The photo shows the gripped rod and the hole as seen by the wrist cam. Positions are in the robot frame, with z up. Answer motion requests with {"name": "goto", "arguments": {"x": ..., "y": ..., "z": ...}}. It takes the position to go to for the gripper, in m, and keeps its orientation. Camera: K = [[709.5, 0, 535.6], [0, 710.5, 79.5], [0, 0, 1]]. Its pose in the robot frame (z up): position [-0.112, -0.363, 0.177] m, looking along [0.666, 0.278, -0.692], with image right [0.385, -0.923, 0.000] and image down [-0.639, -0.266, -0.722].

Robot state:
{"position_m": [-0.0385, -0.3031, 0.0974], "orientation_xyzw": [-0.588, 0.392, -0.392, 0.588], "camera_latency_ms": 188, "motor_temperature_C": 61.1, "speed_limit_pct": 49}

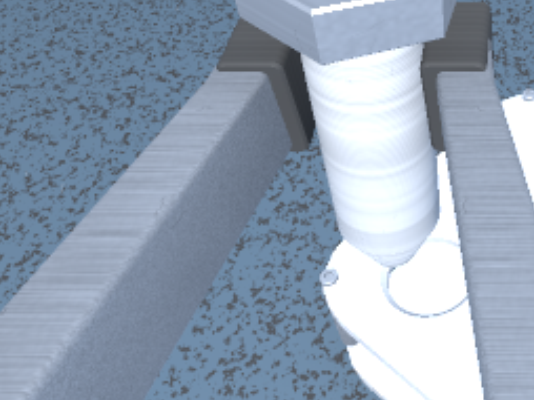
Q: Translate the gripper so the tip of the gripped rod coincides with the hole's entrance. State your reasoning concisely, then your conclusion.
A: Now at [-0.0385, -0.3031, 0.0974]
Move by [0.0075, -0.0022, -0.0186]
x: -0.0385 + 0.0075 = -0.0310
y: -0.3031 - 0.0022 = -0.3053
z: 0.0974 - 0.0186 = 0.0788
=> {"name": "goto", "arguments": {"x": -0.0310, "y": -0.3053, "z": 0.0788}}
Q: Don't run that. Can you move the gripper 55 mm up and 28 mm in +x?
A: {"name": "goto", "arguments": {"x": -0.0105, "y": -0.3031, "z": 0.1524}}
